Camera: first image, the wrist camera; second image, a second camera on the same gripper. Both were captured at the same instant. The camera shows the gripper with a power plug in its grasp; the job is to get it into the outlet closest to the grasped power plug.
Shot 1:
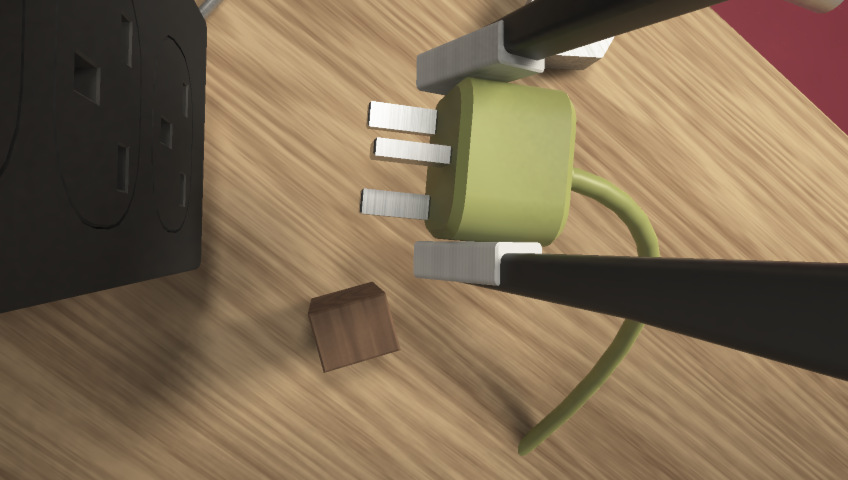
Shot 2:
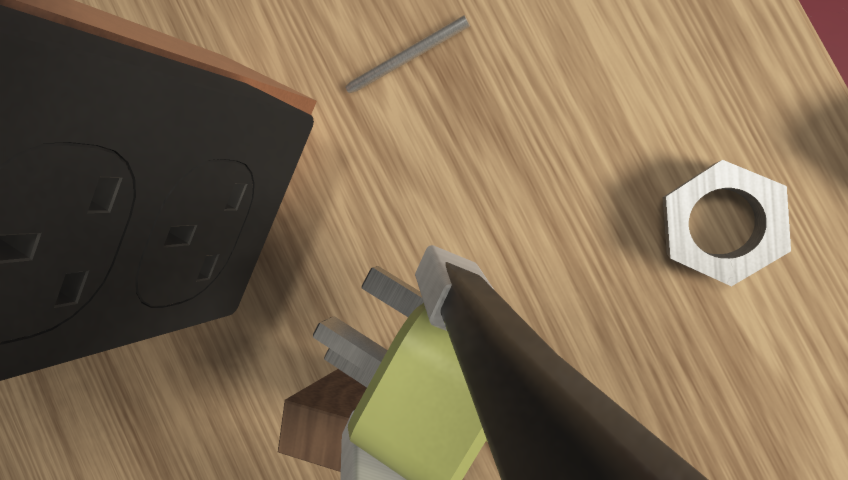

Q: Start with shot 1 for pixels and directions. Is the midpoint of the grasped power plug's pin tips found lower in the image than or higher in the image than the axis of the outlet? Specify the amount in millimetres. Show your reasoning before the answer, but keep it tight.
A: Tip at [368, 152], outlet at [174, 137]
Gap along the axis ≈ 43.9 mm
Pushed straight in, it lands at [174, 143]
Its miss has a component of 5.7 px toward the bottom of the picture
Scale that way ≈ 4.45 px/mm
Offset = 5.7 / 4.45 = 1.3 mm
So: Lower, 1.3 mm

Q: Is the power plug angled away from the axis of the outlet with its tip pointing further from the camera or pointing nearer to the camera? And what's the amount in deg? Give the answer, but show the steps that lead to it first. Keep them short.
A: If it were straight, the power plug would be seen about 94° from end-on
It's seen about 96° from end-on
Its tail end leans 96 - 94 = 2° further from the camera, so its tip points nearer to the camera
So: Nearer, 2°

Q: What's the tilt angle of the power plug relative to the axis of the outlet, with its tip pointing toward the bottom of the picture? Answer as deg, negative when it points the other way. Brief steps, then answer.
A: Tip at [368, 152]
30 mm back along its center line: [488, 166]
If it were straight, that would be at [490, 158]
The difference has a component of 8.2 px toward the bottom of the picture
At about 4.08 px/mm, that's 8.2 / 4.08 = 2.0 mm
Its tail end leans asin(2.0 / 30) = 4° that way, so its tip points toward the top of the picture
So: -4
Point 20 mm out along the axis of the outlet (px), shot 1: [265, 142]
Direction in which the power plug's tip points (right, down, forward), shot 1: [-0.97, -0.09, -0.21]
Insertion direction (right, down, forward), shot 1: [-0.99, -0.03, -0.16]
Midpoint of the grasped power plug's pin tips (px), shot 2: [334, 319]
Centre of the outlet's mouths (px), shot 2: [199, 234]
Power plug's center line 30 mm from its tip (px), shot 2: [437, 385]
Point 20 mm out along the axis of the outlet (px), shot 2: [260, 269]
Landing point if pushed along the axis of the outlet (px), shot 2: [197, 239]

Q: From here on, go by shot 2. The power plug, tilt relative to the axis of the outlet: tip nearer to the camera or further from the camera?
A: Nearer

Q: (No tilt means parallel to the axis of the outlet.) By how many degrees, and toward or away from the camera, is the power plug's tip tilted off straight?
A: 4 degrees, toward the camera.

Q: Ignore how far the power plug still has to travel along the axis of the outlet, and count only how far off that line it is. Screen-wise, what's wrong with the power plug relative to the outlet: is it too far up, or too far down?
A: It's too far down on the screen.

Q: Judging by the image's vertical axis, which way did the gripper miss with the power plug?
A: Down
